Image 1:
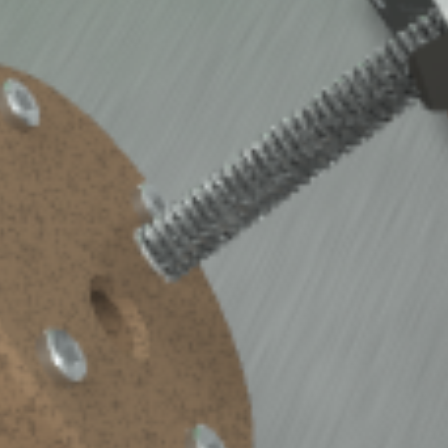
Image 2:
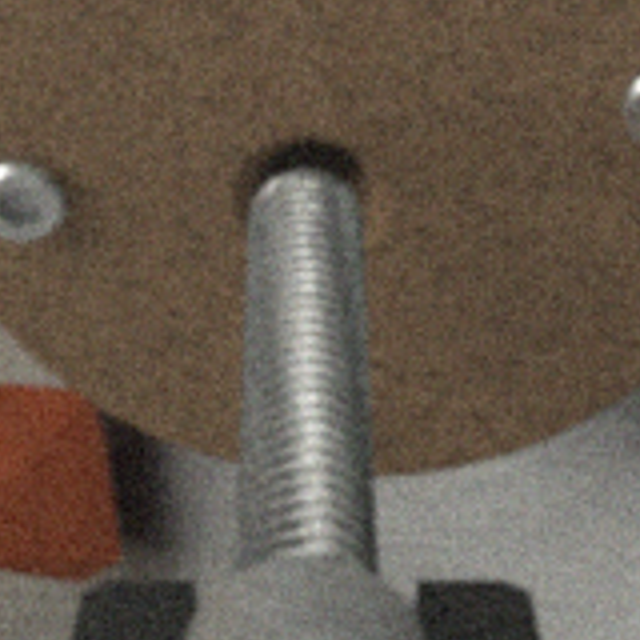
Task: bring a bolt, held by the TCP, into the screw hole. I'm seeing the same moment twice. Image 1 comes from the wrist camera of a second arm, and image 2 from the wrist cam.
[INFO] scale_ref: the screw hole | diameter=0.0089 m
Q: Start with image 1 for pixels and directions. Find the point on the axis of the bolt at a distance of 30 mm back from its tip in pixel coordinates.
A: (353, 107)
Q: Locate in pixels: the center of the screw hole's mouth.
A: (119, 318)
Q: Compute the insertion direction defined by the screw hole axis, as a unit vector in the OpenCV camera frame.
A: [-0.78, 0.52, 0.35]
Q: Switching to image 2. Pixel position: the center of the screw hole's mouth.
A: (311, 202)
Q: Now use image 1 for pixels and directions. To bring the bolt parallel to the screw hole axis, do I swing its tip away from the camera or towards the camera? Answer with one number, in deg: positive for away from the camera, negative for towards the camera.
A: 3
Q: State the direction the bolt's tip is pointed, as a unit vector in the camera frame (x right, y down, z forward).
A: [-0.75, 0.60, 0.29]
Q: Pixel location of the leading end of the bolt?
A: (155, 256)
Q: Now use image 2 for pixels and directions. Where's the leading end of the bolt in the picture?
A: (306, 218)
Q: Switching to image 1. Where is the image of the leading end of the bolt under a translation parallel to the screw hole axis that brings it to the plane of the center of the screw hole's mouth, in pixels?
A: (102, 288)
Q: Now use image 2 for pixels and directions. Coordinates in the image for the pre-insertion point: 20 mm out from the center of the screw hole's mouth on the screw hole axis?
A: (294, 374)
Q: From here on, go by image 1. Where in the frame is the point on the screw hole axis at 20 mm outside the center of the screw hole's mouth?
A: (255, 237)
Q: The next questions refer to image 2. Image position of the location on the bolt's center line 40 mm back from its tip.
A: (306, 587)
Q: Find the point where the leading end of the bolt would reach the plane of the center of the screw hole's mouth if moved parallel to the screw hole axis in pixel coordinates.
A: (312, 155)
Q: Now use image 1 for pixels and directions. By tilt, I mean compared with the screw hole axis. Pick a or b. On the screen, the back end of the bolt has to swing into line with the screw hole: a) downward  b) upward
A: a
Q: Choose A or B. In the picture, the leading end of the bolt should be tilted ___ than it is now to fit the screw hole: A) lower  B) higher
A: B
